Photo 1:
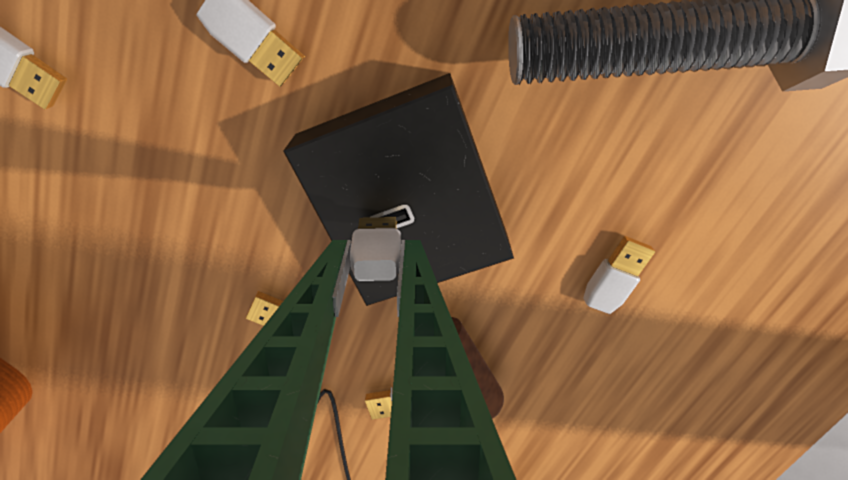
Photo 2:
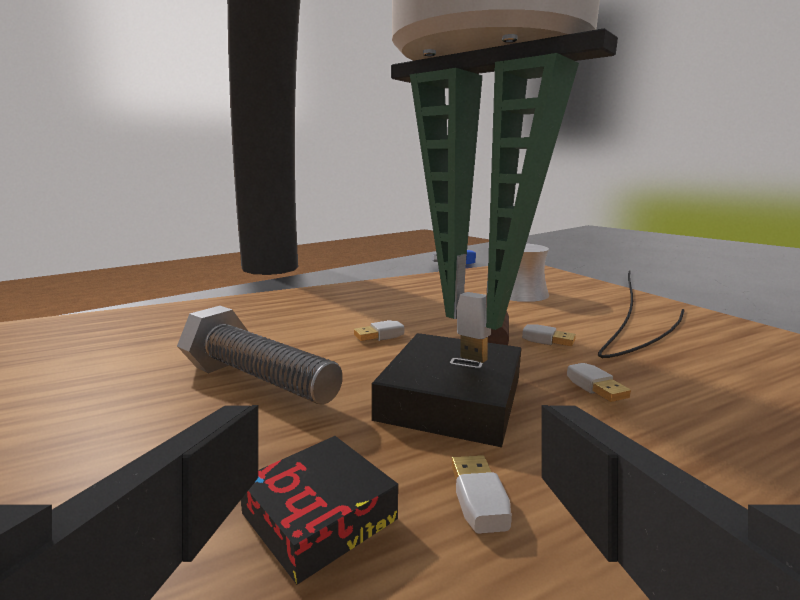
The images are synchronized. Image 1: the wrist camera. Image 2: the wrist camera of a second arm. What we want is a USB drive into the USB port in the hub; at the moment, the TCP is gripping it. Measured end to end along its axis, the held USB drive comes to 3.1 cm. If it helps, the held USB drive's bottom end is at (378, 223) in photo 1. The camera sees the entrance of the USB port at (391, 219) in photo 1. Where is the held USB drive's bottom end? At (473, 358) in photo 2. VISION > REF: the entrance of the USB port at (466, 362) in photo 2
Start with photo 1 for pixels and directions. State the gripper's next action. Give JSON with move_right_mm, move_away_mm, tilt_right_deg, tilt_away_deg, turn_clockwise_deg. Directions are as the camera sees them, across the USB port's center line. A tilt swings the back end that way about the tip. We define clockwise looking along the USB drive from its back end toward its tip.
{"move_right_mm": 4.2, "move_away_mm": -0.4, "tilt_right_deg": -3, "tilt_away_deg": 2, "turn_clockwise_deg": -21}
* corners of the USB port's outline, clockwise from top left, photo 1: (371, 219), (405, 207), (411, 219), (377, 231)
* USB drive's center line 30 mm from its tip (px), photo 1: (375, 269)
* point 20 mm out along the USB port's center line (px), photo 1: (387, 249)
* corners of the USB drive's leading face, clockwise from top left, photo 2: (460, 357), (465, 354), (487, 360), (482, 363)
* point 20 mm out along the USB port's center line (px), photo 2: (468, 322)
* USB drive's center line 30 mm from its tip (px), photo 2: (473, 296)
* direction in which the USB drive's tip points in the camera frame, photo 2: [0.05, 0.96, 0.27]
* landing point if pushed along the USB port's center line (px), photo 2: (473, 365)
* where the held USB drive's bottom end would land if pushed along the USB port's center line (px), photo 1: (378, 218)

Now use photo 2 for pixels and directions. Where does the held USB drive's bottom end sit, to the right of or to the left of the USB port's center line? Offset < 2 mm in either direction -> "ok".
right
